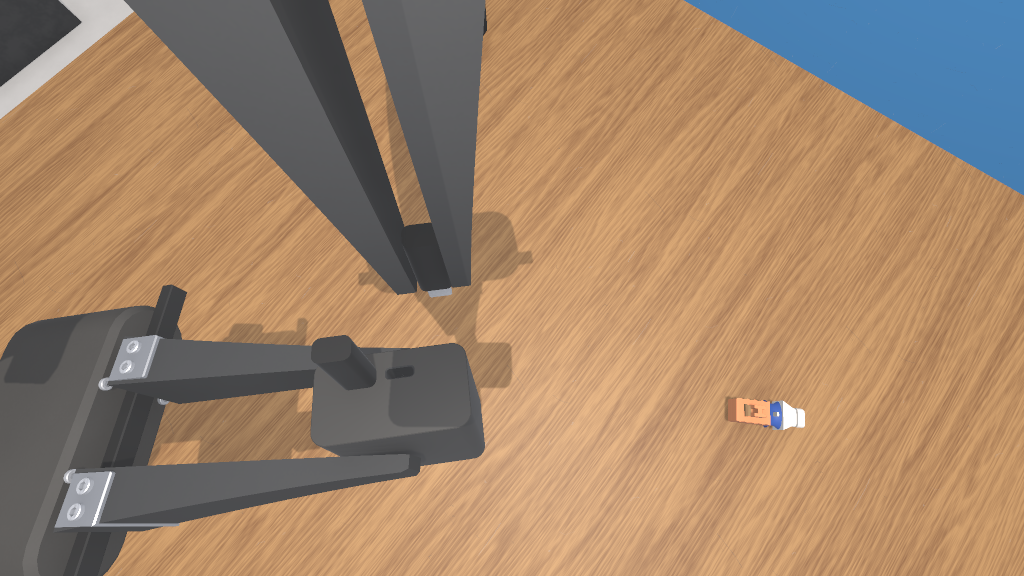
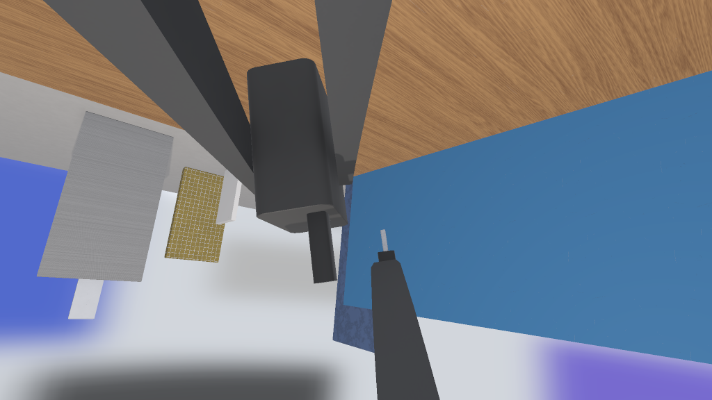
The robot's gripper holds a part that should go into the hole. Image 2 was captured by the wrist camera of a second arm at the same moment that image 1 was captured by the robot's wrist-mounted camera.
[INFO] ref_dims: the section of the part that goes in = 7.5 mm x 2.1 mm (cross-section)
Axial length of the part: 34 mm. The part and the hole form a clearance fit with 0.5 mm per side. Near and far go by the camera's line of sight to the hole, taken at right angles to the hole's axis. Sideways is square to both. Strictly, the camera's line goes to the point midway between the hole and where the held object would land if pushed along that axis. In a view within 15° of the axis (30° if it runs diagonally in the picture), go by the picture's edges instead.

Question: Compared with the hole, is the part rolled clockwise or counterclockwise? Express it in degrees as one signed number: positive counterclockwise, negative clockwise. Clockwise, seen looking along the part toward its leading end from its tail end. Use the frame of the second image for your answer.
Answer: 0
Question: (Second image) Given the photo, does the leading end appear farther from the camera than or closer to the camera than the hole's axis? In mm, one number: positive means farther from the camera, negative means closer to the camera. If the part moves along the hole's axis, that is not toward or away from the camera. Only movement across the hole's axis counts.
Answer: 13.4
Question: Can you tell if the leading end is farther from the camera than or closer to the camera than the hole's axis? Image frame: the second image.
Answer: farther
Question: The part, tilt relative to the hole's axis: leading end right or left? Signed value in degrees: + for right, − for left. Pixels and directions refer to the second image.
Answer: 1
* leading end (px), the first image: (440, 293)
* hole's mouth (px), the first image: (399, 372)
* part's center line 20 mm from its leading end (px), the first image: (430, 262)
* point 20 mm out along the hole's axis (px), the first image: (383, 349)
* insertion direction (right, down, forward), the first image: [0.02, 0.47, 0.88]
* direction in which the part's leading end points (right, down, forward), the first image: [0.02, 0.46, 0.89]
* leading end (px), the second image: (382, 230)
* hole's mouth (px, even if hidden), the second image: (324, 220)
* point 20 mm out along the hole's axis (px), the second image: (330, 268)
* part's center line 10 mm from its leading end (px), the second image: (386, 252)
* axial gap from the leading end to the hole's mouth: 5.9 mm
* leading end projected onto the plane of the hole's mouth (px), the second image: (380, 218)
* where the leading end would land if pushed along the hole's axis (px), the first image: (443, 301)
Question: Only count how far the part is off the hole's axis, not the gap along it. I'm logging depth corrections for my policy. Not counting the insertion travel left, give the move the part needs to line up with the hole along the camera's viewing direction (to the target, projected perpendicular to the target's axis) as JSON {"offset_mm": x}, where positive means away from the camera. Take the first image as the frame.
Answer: {"offset_mm": -16.1}
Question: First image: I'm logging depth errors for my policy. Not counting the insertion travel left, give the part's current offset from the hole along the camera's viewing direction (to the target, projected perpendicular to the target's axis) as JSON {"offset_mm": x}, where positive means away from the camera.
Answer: {"offset_mm": 16.1}
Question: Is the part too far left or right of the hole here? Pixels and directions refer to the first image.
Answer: right
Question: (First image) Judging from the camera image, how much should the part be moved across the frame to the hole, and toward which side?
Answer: 22.6 mm toward the left
